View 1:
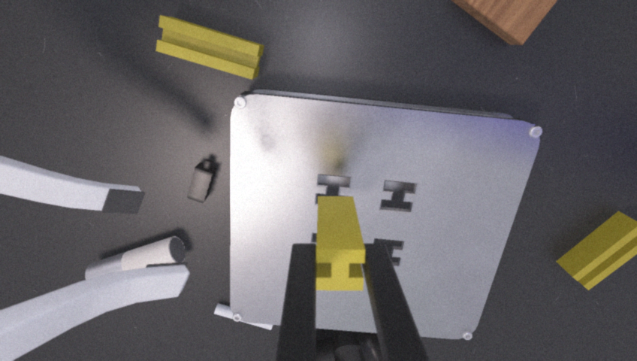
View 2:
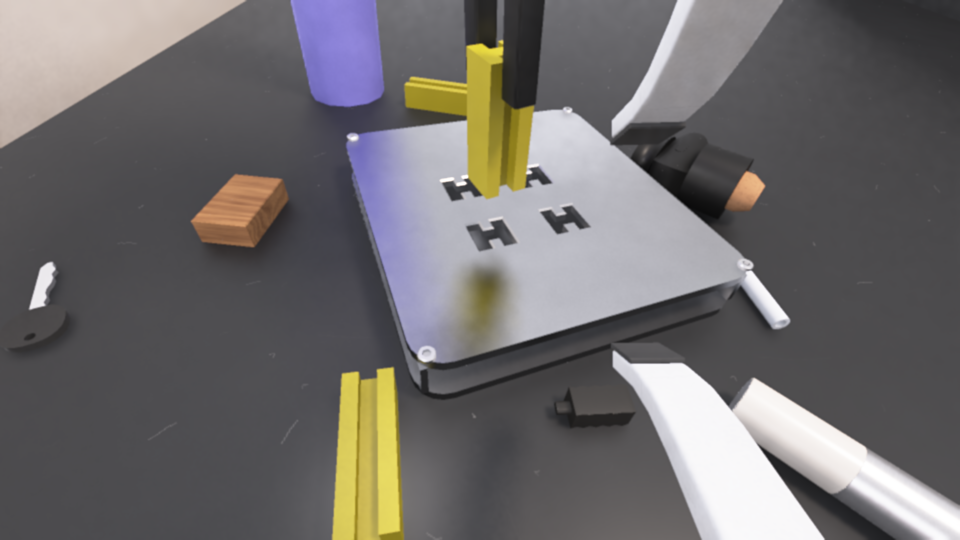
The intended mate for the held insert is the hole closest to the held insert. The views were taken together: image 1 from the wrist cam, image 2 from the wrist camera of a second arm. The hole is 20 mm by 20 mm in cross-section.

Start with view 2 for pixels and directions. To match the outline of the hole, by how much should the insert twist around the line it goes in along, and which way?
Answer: Clockwise, 6°.
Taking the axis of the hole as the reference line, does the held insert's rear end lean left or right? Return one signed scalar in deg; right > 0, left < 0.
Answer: -2
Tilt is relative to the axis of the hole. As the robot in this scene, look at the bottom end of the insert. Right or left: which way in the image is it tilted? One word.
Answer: right
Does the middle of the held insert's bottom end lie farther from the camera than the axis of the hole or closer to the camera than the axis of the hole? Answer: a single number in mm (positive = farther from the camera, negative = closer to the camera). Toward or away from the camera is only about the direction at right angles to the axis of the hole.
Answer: +0.1
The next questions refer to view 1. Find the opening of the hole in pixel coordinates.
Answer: [333, 191]
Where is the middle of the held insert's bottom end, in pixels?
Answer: [335, 212]
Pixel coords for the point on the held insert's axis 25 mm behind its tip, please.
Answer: [337, 233]
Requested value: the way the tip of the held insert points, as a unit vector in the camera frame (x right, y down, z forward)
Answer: [0.01, -0.33, 0.94]
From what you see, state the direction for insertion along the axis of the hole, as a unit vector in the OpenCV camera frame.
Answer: [0.01, -0.37, 0.93]
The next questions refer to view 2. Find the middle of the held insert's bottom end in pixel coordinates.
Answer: [495, 182]
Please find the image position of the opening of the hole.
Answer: [491, 233]
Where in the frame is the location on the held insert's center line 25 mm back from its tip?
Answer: [498, 131]
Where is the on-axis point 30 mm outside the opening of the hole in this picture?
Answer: [496, 181]
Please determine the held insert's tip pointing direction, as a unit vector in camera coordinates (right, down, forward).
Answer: [-0.01, 0.70, 0.71]
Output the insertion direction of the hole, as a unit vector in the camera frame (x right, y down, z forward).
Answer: [-0.05, 0.72, 0.70]
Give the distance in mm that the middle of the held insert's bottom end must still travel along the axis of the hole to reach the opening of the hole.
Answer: 29.6 mm
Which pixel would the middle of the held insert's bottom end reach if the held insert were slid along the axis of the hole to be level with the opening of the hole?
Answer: [491, 233]
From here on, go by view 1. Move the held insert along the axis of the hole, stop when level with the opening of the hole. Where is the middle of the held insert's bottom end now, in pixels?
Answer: [333, 191]
